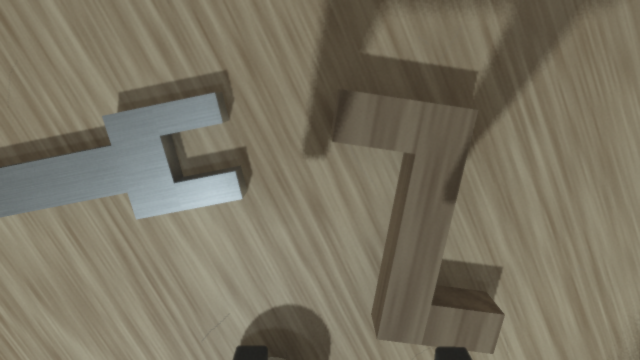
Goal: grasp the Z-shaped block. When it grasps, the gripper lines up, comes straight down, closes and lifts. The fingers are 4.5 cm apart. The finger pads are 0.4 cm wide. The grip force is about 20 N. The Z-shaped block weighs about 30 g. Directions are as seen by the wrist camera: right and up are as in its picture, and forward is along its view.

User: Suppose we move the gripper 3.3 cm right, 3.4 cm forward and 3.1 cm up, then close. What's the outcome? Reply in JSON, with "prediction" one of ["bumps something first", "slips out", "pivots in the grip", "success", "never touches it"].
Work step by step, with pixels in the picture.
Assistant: Open fingertips: [371, 225] and [496, 226]
Their height above the table: 2.3 cm
Way in: clear.
Between the pads: nothing. They close 0.5 cm short of it.
Answer: {"prediction": "never touches it"}
